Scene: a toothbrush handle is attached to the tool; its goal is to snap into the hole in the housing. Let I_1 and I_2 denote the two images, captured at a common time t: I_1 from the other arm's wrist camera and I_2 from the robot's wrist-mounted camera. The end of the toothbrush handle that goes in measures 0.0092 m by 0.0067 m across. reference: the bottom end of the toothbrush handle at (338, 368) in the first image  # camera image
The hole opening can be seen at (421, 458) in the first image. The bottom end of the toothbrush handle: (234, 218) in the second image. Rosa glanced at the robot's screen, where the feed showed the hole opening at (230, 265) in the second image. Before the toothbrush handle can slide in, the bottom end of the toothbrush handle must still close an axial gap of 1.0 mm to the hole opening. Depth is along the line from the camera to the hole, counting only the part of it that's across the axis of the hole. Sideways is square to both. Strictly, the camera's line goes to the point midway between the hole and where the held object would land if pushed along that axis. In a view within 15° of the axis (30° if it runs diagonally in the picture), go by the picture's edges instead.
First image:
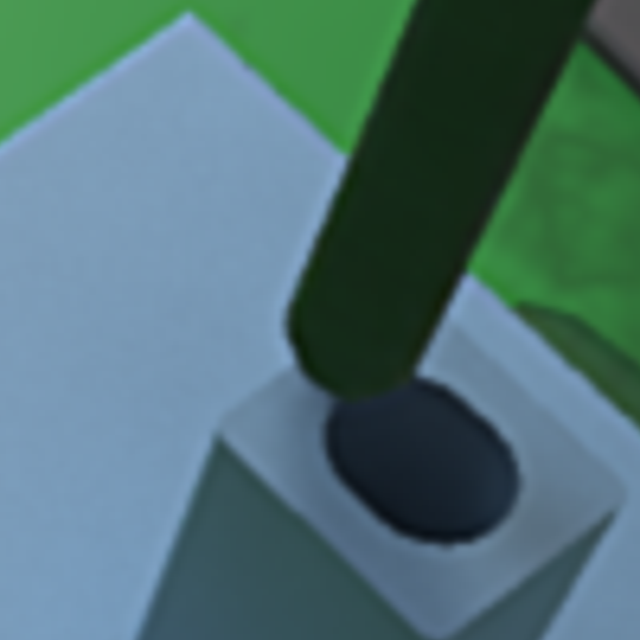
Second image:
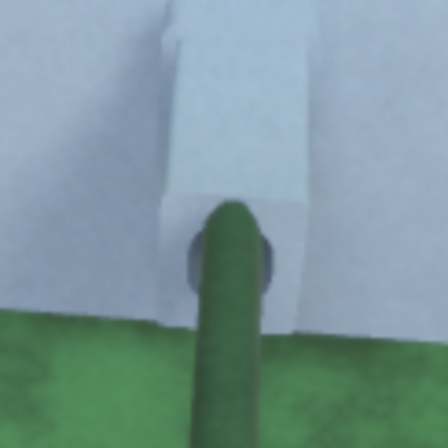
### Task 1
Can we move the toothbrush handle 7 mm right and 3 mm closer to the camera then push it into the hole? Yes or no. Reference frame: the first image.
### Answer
No. Turn the toothbrush handle 14.8° clockwise, as seen from its tail end. Then make that move, and push it straight in.
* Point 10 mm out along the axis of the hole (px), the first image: (459, 380)
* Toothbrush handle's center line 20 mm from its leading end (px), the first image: (414, 201)
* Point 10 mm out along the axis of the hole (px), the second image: (227, 316)
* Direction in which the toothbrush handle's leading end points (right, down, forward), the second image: [0.02, -0.74, 0.67]
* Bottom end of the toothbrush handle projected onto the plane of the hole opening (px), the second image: (234, 213)
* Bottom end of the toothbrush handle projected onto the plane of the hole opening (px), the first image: (335, 376)

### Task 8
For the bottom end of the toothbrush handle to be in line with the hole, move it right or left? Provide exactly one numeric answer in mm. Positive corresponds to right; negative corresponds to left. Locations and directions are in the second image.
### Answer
0
